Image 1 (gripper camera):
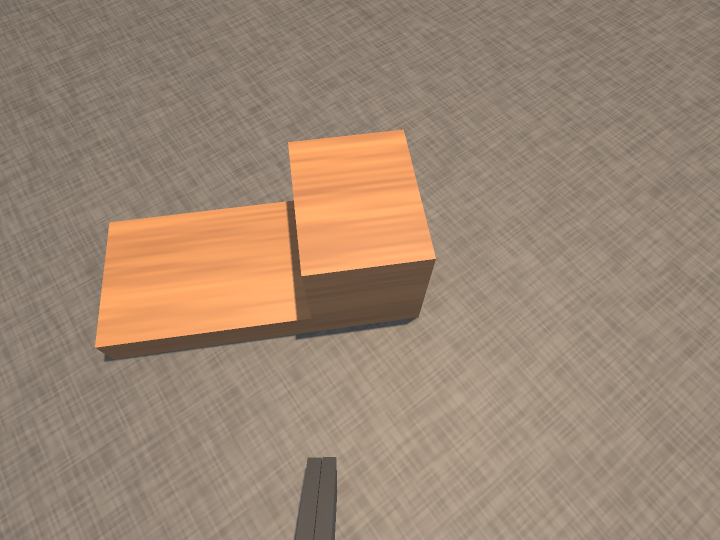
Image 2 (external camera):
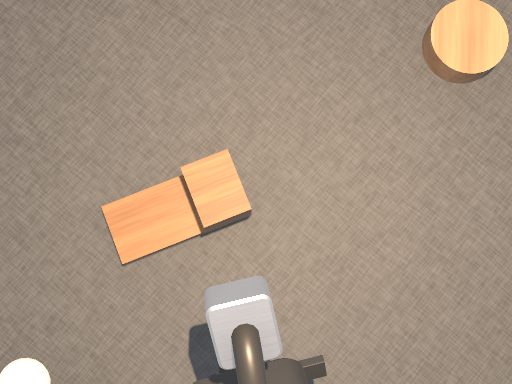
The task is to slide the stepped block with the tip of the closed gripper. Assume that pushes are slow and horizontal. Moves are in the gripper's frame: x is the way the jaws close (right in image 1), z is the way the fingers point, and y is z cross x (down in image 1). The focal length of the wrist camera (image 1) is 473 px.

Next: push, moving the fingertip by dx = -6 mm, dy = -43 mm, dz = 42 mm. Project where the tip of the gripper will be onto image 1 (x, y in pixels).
[309, 278]

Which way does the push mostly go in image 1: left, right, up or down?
up

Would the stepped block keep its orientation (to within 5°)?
Yes

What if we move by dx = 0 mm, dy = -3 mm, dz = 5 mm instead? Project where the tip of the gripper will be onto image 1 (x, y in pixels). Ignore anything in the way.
[323, 451]

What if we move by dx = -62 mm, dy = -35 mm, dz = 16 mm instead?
[107, 334]

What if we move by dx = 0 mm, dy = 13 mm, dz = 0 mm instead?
[324, 511]
